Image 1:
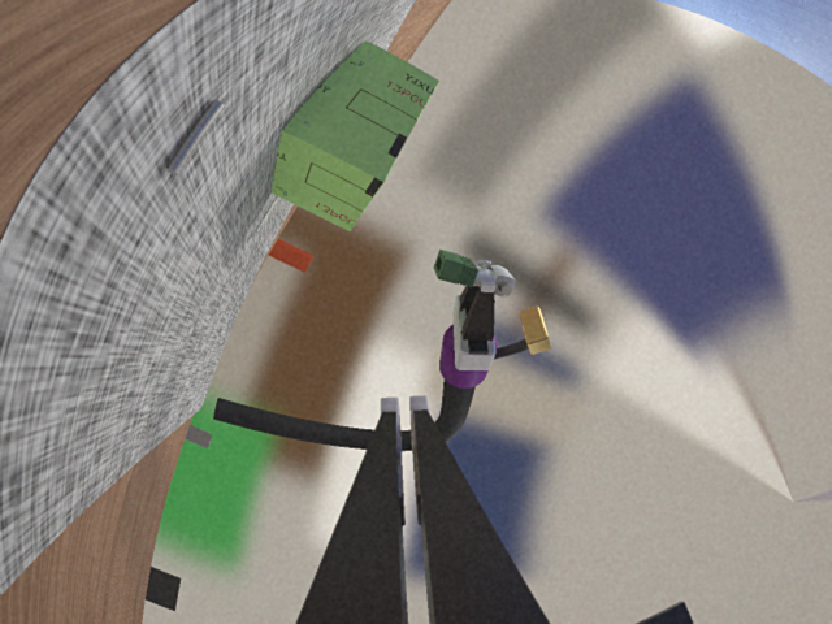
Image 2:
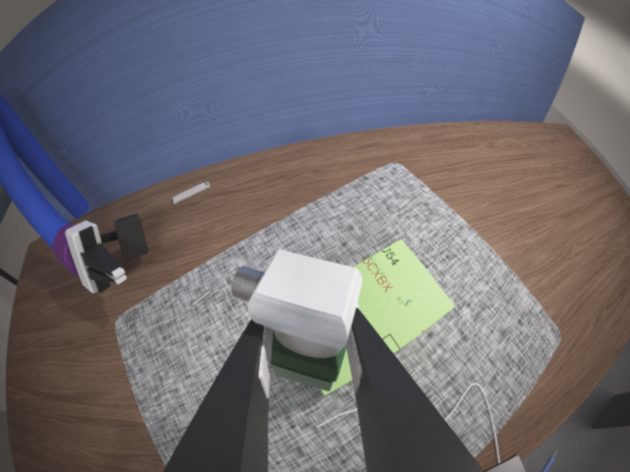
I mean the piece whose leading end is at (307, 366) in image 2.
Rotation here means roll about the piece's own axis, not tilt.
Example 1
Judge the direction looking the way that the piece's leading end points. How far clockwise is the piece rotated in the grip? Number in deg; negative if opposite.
21

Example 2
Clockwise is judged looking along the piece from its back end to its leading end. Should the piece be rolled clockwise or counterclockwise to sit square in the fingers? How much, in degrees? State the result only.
Counterclockwise, 21 degrees

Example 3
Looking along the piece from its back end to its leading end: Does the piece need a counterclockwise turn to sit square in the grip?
Yes

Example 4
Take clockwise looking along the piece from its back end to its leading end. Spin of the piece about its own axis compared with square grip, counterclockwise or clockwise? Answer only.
Clockwise
